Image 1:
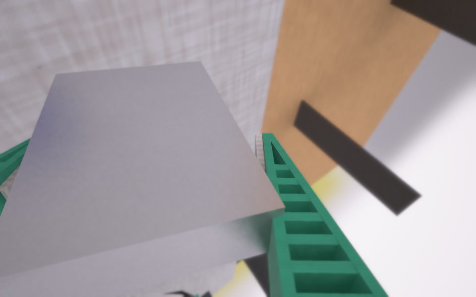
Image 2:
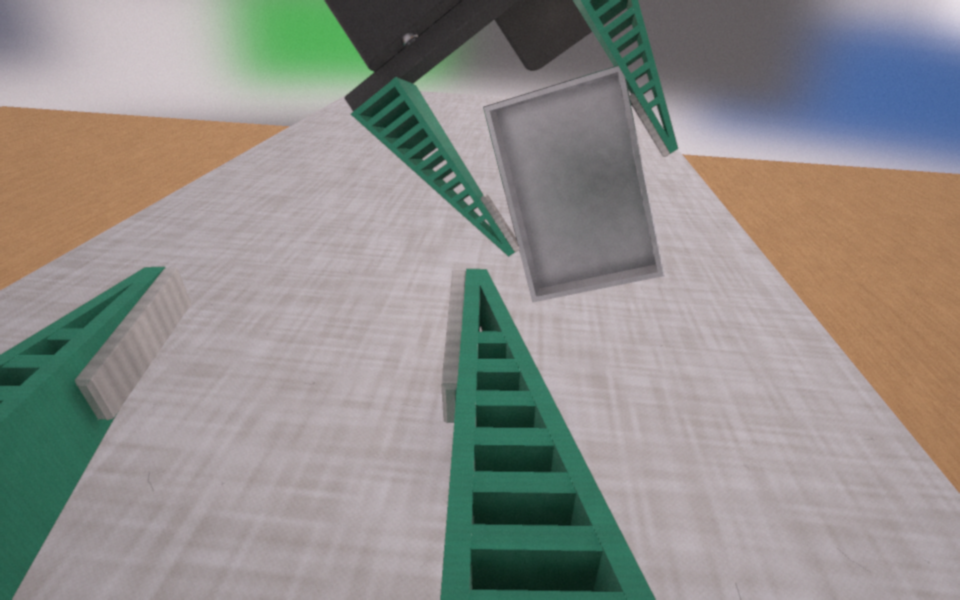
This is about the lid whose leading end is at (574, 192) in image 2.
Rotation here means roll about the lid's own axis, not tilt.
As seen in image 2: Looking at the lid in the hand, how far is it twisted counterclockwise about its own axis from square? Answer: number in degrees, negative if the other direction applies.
-19
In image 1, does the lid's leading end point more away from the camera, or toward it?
Away
